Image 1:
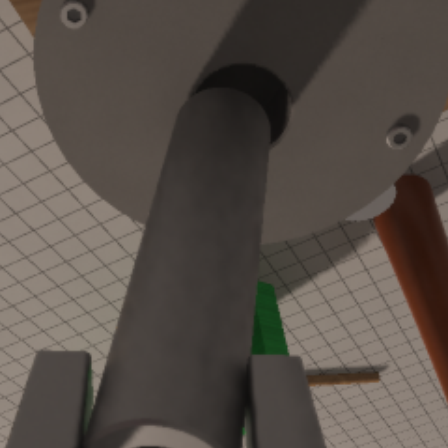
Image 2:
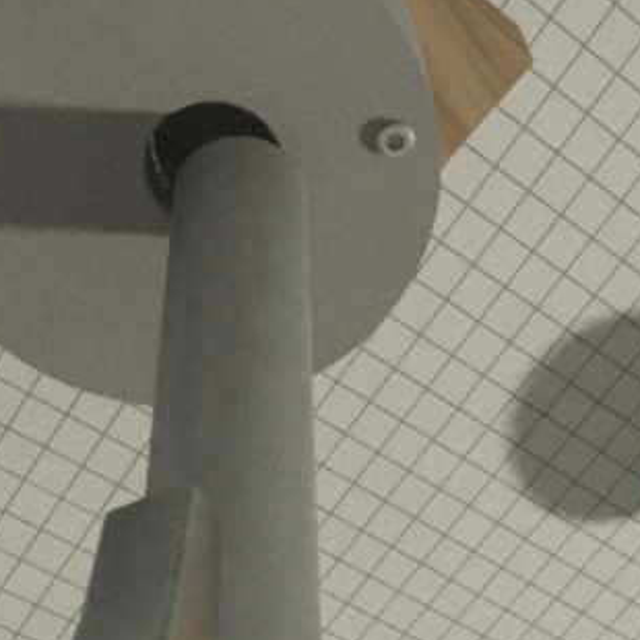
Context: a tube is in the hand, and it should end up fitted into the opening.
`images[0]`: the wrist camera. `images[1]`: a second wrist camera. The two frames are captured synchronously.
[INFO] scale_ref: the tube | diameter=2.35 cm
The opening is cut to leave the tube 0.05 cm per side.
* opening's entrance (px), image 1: [241, 112]
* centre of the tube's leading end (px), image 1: [222, 132]
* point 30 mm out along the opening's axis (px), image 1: [247, 177]
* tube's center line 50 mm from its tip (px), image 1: [200, 246]
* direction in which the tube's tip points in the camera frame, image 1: [0.10, -0.59, 0.80]
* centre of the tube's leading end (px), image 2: [240, 194]
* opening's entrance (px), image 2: [212, 169]
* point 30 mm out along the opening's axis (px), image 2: [203, 253]
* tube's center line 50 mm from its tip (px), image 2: [234, 387]
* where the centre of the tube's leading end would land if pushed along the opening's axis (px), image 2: [241, 183]
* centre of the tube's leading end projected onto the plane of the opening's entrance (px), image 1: [221, 124]
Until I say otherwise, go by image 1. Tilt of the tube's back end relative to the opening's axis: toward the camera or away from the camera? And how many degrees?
toward, 3 degrees
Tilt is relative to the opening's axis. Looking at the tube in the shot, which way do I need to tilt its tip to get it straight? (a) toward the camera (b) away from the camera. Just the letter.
a
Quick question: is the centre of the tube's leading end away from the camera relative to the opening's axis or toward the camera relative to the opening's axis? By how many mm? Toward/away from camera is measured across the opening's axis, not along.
away, 2.8 mm
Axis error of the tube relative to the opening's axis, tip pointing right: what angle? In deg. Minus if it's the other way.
6
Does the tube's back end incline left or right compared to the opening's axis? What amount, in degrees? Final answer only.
left, 6 degrees
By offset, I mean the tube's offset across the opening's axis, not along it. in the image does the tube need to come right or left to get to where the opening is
right
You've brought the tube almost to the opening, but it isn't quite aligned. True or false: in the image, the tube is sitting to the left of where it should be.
True
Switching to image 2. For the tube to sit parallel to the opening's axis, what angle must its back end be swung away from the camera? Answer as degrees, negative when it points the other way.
-7
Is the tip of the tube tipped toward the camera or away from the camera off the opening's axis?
toward
